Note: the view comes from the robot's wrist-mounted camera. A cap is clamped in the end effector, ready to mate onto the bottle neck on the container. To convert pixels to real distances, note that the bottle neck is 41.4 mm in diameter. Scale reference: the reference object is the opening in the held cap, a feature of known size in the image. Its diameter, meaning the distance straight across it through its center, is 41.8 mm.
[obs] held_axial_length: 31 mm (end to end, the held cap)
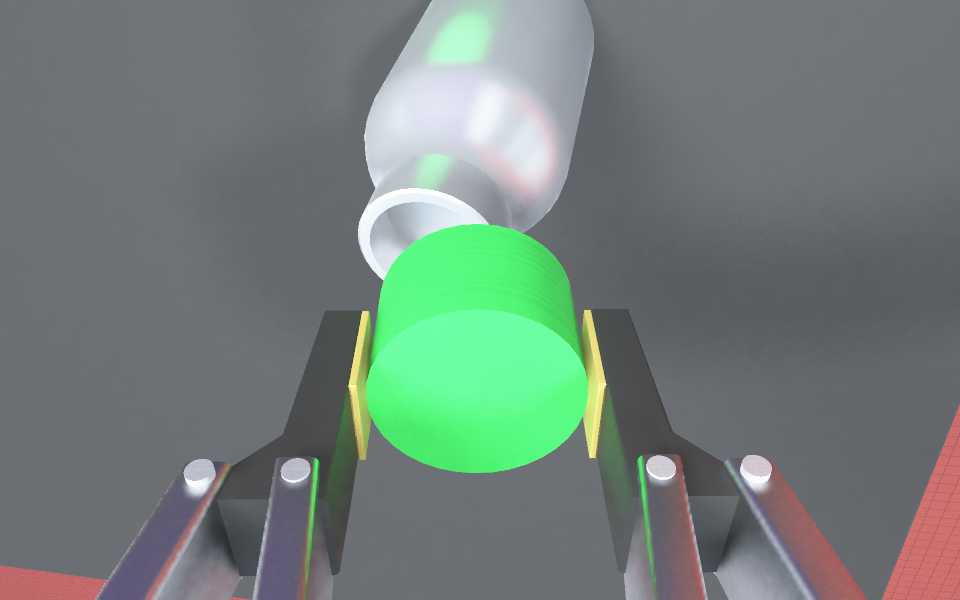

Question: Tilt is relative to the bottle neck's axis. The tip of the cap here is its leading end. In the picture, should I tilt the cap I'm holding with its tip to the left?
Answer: No

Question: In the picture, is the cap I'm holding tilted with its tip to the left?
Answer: Yes

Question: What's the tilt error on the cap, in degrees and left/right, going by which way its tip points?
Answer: 9° left

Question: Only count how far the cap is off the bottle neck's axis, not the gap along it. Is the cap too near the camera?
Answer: Yes

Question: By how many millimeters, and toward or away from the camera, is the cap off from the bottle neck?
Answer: 19.7 mm toward the camera.

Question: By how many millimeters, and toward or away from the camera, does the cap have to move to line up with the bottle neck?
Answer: 19.7 mm away from the camera.

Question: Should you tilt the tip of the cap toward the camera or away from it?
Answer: toward

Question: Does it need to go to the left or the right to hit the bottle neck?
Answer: left

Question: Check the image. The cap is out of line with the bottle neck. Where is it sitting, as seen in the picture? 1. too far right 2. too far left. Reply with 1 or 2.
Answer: 1
